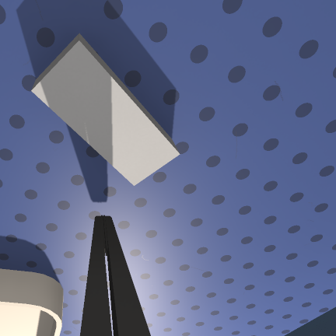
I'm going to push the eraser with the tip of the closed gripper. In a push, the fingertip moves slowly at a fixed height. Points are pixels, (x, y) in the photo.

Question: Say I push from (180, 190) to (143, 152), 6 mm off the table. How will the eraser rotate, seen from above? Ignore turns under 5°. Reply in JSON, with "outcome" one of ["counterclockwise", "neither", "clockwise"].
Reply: {"outcome": "neither"}
